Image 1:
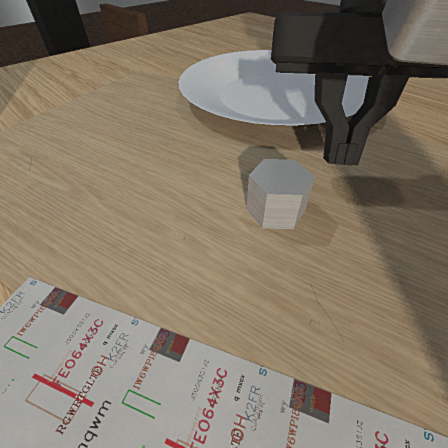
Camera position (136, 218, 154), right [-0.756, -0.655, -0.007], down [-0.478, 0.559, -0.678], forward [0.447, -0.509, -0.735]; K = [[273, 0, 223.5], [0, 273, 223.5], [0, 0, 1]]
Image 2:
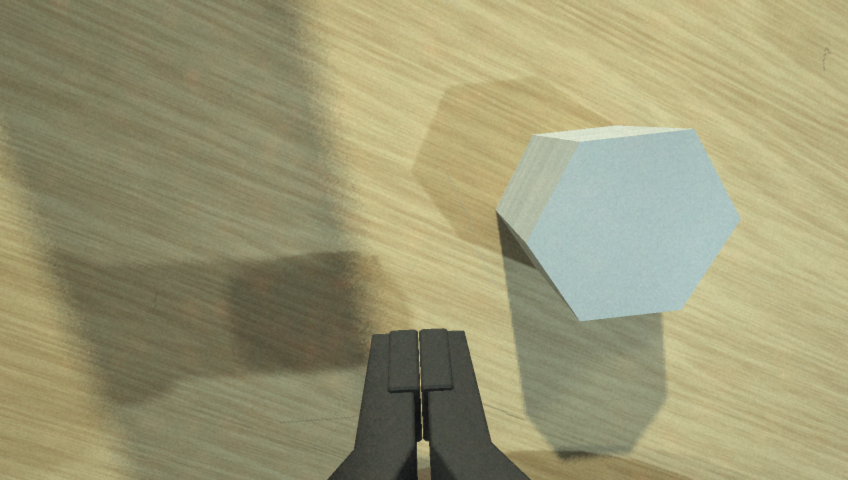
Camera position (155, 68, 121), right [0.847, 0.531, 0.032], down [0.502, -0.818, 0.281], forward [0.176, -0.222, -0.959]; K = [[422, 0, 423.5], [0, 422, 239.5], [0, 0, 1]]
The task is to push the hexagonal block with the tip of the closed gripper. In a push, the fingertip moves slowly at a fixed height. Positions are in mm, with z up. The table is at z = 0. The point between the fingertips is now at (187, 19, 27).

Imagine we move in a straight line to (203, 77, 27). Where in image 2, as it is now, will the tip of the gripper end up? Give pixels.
(613, 196)

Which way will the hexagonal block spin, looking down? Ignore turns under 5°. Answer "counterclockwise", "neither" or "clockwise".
clockwise

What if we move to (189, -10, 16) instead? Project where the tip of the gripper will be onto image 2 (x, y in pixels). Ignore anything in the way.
(370, 413)
